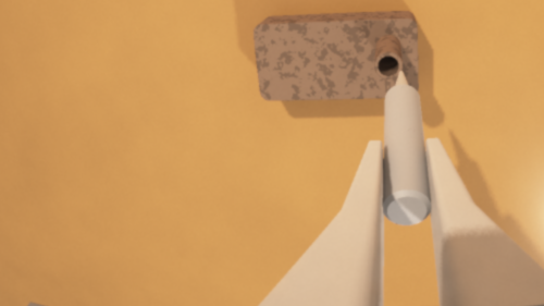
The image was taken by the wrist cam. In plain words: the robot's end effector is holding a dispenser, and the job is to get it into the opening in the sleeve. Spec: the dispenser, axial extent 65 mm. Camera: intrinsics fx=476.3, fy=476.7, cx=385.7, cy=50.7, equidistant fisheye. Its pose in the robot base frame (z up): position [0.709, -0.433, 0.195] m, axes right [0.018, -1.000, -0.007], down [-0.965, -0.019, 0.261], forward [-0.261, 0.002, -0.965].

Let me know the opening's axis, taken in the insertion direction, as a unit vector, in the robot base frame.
[0.00, 0.00, -1.00]
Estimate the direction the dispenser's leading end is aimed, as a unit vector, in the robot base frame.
[0.15, 0.00, -0.99]
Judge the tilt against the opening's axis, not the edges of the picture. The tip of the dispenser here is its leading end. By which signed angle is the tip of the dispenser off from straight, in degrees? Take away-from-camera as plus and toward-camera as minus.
-8°
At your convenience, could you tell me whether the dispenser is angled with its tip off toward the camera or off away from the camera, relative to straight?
Toward
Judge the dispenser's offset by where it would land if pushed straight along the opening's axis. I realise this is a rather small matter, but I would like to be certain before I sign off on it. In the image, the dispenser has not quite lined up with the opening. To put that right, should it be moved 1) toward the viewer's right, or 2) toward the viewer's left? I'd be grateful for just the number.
2
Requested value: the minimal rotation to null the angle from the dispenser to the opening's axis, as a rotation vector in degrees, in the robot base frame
[0, 8, 0]
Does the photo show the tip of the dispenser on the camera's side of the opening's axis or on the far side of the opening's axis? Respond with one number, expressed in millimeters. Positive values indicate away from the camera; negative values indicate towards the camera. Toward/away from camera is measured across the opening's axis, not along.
0.4
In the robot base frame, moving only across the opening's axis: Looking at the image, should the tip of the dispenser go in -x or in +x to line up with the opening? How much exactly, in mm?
+x, 0.1 mm
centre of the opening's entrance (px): [388, 66]
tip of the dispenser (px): [401, 72]
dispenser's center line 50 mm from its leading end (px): [405, 167]
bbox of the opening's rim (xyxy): [377, 55, 398, 76]
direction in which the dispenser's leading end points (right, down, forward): [0.01, -0.40, 0.92]
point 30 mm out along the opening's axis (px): [388, 97]
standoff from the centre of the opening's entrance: 6.5 mm
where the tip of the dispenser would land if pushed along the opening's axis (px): [400, 66]
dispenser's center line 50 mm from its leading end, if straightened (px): [406, 140]
